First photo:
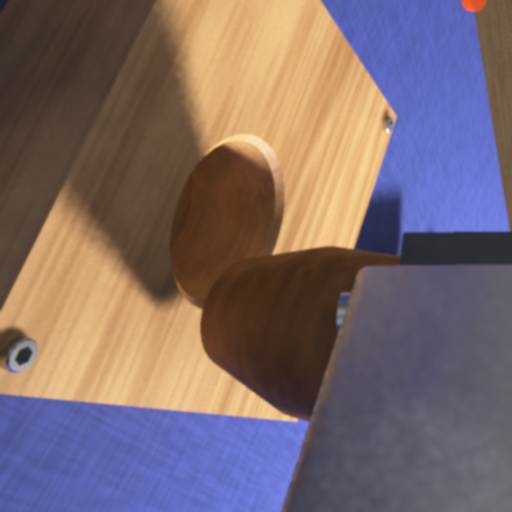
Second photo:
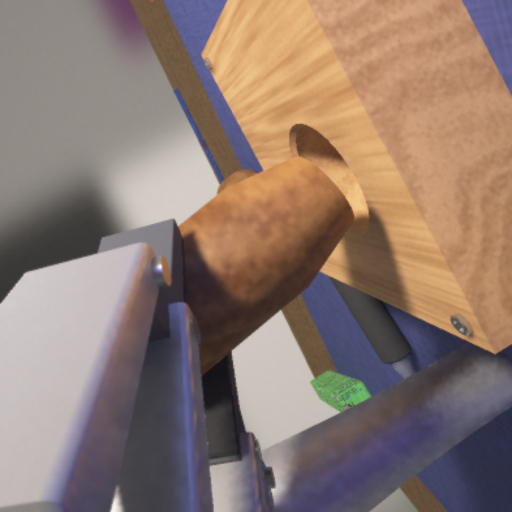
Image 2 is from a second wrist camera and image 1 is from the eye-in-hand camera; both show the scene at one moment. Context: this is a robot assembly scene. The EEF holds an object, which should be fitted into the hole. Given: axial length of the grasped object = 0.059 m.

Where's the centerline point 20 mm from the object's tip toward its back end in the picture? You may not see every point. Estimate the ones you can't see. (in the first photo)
(325, 331)
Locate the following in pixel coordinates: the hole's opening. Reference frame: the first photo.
(234, 221)
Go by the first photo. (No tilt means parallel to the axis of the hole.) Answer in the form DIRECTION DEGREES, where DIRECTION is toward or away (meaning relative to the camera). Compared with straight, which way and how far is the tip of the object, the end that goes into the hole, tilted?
away 10
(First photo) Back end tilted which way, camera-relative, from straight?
Toward the camera.
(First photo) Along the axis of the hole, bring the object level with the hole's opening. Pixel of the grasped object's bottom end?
(207, 303)
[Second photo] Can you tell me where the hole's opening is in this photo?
(325, 179)
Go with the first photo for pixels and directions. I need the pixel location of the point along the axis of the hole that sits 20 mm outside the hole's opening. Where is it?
(319, 240)
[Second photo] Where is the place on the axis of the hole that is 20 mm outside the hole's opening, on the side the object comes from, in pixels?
(266, 213)
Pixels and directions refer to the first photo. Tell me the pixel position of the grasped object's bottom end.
(243, 312)
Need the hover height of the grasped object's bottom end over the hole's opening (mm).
8 mm
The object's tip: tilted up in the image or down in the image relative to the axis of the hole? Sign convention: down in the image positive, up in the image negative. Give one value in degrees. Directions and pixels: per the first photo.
2
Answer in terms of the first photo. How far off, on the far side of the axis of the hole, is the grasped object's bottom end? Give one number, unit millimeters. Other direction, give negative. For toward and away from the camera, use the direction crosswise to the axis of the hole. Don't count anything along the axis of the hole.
-1
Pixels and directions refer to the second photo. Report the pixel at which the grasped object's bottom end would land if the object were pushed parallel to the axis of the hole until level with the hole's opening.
(350, 173)
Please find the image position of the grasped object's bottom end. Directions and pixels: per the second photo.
(322, 189)
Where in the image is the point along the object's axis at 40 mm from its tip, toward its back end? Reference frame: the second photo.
(197, 291)
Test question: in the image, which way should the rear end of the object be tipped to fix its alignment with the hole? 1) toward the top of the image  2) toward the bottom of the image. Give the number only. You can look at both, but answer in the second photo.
1
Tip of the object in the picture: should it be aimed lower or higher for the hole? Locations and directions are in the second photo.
lower
